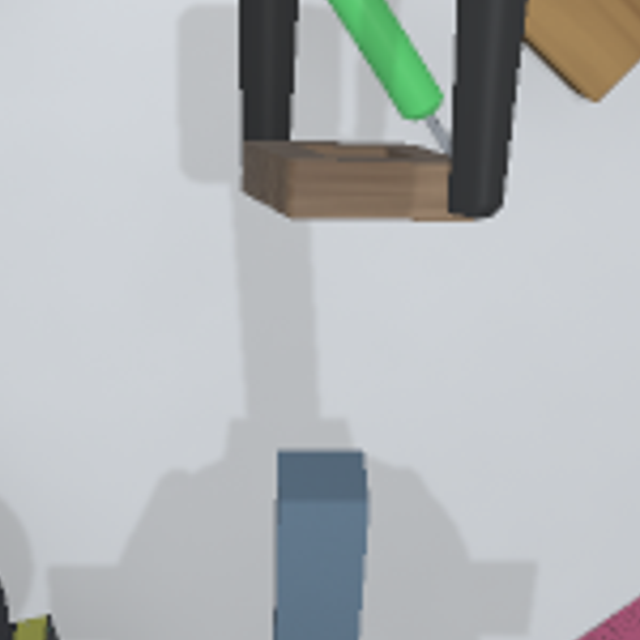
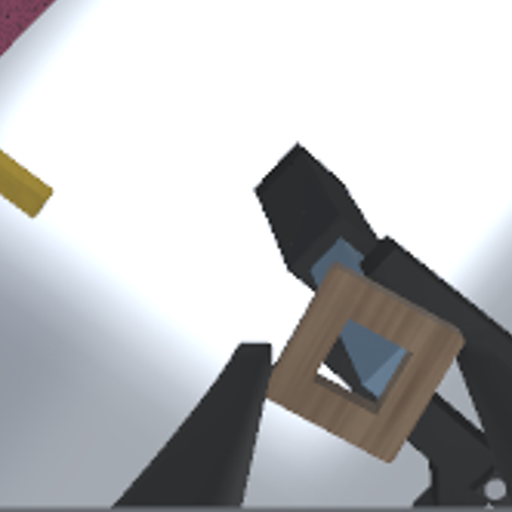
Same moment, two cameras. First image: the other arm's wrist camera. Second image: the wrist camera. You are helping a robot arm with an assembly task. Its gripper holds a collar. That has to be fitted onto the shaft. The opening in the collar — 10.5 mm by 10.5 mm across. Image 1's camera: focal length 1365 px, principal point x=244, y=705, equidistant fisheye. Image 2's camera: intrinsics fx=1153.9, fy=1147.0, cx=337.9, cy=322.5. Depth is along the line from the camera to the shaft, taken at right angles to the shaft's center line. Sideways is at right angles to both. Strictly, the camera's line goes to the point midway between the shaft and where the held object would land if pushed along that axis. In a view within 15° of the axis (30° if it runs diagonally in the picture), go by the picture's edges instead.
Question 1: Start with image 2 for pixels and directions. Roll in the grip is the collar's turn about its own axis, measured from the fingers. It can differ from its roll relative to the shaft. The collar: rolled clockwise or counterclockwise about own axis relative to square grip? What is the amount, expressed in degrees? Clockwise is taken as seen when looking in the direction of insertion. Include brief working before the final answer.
Across its leading end, its midline runs from x=297, y=322 to x=425, y=391
Square in the fingers, that would run from x=288, y=357 to x=435, y=357
So it's rolled about 29° clockwise
=> Clockwise, 29 degrees

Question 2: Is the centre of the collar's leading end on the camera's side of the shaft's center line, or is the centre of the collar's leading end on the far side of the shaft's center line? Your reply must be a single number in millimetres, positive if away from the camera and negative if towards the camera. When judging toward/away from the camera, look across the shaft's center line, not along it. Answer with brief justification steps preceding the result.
Image 2: leading end at x=361, y=357, shaft at x=402, y=381
Image 1: leading end at x=354, y=205, shaft at x=322, y=475
Let g be the gap along the axis, d the offset away from image 2's camera, and s the offset to the right in image 2
s ≈ -4.0 mm
In image 2 it looks -5.9 mm out along the axis: 0.51 g + 0.86 d + 0.02 s = -5.9
In image 1 it looks 31.1 mm out along the axis: 0.81 g - 0.56 d - 0.18 s = 31.1
Solving: g = 23.3 mm, d = -20.6 mm
=> -20.6

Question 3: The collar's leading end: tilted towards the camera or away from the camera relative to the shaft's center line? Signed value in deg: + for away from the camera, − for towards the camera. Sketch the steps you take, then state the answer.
If it were straight, the collar would be seen about 28° from end-on
It's seen about 13° from end-on
Its back end leans 28 - 13 = 15° towards the camera, so its leading end points away from the camera
=> 15

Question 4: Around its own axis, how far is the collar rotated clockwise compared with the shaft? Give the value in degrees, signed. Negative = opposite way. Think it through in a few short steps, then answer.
Across its leading end, its midline runs from x=297, y=322 to x=425, y=391
Matched to the shaft, that would run from x=307, y=308 to x=415, y=404
So it's rolled about 13° counterclockwise
=> -13

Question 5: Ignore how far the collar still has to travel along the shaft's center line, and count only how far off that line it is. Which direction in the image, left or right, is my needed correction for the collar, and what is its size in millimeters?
Right, 4.0 mm

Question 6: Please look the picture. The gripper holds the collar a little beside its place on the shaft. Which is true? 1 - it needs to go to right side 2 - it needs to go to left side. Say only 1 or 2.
1

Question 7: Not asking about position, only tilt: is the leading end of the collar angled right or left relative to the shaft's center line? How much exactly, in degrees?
Right, 4 degrees
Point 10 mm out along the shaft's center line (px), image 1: x=325, y=399
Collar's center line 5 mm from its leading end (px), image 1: x=356, y=162
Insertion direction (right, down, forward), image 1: [0.00, 0.70, 0.71]
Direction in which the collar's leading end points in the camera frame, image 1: [-0.03, 0.87, 0.48]
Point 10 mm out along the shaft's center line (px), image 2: x=416, y=408
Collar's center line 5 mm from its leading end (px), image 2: x=362, y=365
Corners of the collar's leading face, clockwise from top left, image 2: x=333, y=259, x=462, y=329, x=389, y=451, x=262, y=384
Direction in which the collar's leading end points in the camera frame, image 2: [0.00, -0.20, 0.98]
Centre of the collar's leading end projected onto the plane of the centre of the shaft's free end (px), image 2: x=332, y=296
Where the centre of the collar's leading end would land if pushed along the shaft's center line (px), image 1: x=346, y=378

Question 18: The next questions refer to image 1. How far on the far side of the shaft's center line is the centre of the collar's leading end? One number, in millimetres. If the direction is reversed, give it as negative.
20.7

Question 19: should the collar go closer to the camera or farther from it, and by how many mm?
closer to the camera, 20.7 mm
